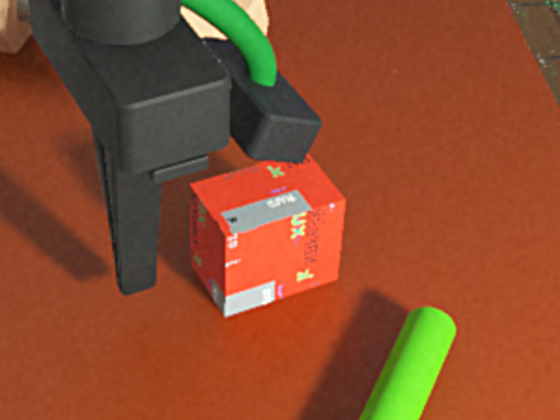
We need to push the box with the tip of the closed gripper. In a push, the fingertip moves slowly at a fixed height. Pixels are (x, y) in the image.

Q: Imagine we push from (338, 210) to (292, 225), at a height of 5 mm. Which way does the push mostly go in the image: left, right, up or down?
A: left

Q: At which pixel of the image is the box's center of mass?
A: (265, 232)

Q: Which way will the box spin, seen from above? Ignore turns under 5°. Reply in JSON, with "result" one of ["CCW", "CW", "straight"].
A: {"result": "CCW"}
